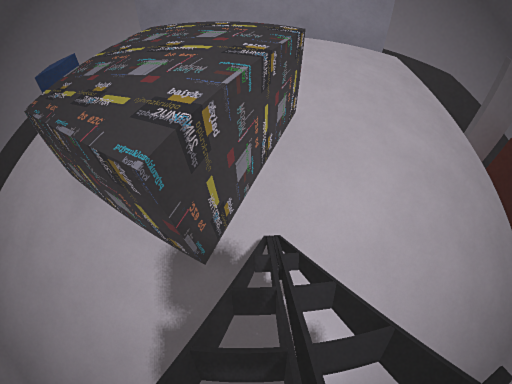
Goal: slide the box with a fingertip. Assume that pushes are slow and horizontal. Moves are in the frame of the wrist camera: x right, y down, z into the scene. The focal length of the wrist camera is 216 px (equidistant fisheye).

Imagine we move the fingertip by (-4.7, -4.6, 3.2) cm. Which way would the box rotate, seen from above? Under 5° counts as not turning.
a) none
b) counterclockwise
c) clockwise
a

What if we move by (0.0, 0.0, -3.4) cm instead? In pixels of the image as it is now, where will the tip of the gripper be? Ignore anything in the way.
(277, 256)
